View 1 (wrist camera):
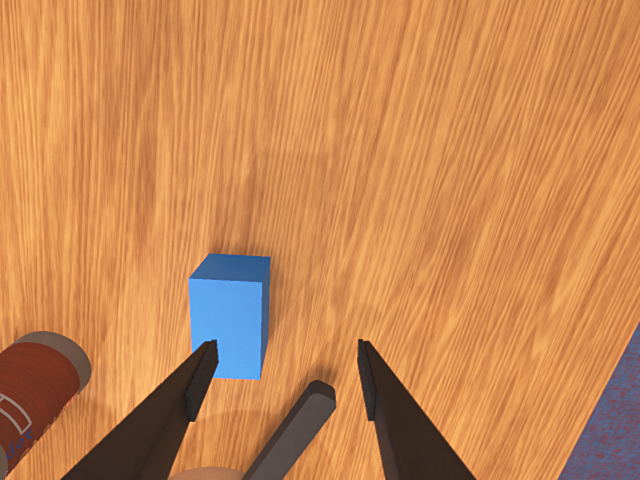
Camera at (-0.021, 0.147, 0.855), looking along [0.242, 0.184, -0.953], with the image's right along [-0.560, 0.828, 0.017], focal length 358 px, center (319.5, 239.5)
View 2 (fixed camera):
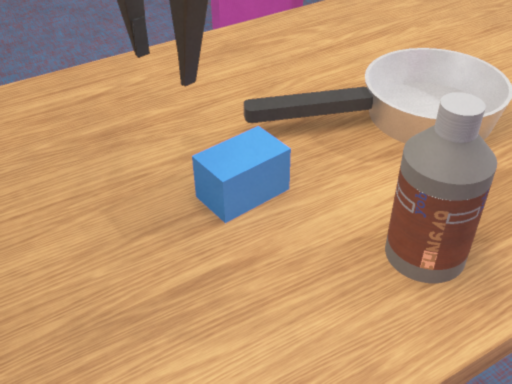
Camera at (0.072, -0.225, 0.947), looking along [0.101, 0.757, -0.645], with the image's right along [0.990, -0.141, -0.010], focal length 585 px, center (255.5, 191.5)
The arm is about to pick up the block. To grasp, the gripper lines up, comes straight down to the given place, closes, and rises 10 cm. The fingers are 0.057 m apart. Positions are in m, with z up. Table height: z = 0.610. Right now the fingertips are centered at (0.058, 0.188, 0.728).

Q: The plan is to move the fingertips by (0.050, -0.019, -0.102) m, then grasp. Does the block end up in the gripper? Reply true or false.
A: true
